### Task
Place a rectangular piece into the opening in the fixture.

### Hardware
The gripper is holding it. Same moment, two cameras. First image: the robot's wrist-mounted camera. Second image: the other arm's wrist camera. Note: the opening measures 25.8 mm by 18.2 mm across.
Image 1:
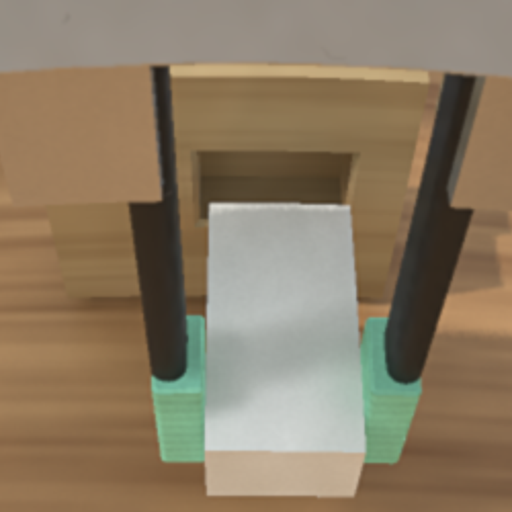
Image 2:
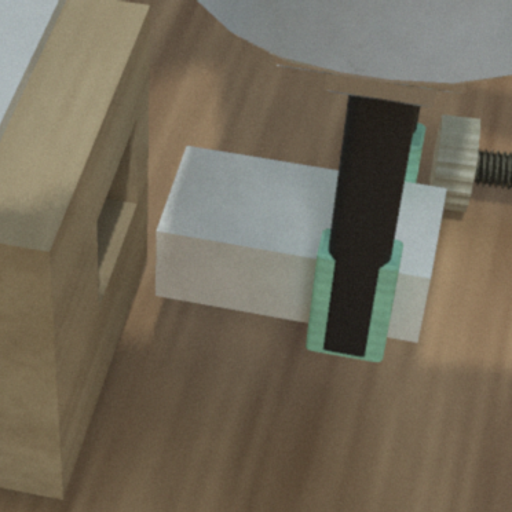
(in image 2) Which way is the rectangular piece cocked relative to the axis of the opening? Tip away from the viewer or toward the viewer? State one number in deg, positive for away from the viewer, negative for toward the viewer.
+0.3

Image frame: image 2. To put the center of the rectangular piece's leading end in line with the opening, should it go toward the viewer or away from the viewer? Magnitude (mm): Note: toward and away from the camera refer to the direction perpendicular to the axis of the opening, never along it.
Toward, 1 mm

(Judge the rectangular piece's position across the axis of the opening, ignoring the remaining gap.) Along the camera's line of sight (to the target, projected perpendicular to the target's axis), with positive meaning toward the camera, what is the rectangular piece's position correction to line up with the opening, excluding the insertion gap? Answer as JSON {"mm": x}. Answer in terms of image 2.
{"mm": 1}

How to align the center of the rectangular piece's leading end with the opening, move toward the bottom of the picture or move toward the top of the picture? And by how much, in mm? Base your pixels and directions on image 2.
0 mm
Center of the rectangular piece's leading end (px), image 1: [278, 232]
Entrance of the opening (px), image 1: [273, 190]
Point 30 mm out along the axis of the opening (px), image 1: [277, 331]
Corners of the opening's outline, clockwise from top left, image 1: [196, 154], [353, 156], [343, 224], [199, 223]
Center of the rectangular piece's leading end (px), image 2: [171, 220]
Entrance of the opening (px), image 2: [118, 212]
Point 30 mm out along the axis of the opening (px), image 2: [287, 240]
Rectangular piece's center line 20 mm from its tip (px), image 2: [284, 239]
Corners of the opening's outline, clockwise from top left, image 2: [135, 124], [135, 203], [100, 300], [98, 221]
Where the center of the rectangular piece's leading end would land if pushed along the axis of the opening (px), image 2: [118, 211]
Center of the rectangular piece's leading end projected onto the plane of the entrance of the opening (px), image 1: [276, 191]
